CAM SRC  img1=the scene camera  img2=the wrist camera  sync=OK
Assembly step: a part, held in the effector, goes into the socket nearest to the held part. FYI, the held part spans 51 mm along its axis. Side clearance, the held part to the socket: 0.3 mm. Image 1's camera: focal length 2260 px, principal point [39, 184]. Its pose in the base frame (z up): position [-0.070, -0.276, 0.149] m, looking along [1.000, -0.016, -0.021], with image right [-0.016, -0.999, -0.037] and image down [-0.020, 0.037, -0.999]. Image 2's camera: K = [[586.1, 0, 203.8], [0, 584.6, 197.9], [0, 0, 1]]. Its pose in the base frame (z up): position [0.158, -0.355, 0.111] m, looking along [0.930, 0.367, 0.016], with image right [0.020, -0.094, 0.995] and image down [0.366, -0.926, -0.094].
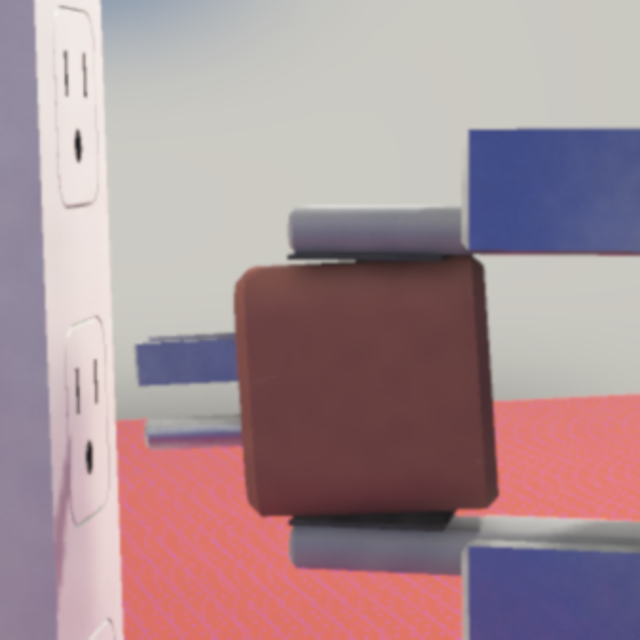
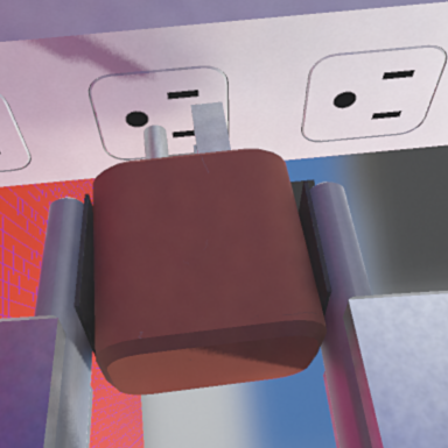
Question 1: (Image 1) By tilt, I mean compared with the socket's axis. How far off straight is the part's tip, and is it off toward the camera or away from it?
2°, toward the camera
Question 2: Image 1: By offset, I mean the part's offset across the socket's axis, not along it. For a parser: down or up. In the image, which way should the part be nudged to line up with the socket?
down
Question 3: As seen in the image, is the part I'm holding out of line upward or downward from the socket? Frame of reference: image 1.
upward
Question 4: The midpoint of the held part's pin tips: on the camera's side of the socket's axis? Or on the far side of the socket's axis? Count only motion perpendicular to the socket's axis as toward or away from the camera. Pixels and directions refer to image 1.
Camera's side
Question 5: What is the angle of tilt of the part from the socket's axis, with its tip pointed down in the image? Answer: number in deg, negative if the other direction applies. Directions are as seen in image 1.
+2
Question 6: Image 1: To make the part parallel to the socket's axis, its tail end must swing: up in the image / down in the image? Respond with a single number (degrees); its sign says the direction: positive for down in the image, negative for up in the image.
+2
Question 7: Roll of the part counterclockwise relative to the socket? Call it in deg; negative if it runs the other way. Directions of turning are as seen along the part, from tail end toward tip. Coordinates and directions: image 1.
-1
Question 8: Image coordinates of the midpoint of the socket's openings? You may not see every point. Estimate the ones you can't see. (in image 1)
[88, 419]
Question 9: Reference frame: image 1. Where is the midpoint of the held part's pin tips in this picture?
[144, 395]
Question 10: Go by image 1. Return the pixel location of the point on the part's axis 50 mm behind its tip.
[484, 379]
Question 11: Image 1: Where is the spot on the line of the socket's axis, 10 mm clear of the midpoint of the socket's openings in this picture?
[152, 418]
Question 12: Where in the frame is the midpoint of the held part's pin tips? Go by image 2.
[182, 127]
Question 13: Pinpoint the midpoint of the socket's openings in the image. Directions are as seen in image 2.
[162, 116]
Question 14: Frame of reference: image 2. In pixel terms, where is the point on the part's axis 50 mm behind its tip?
[213, 361]
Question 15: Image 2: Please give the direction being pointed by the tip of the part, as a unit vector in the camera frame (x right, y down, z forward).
[-0.12, -0.83, 0.55]
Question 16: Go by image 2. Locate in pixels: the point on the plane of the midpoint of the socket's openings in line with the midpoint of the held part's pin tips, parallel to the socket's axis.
[179, 93]
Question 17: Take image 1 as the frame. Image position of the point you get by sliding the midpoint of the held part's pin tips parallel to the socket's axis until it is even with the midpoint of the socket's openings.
[77, 395]
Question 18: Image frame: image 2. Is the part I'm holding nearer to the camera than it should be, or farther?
It's nearer than it should be.
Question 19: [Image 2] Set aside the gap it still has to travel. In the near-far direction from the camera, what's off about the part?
It's too near the camera.
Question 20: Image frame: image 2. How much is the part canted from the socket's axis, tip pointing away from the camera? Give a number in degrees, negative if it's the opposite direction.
-3
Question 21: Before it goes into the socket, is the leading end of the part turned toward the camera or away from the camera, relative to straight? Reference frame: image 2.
toward
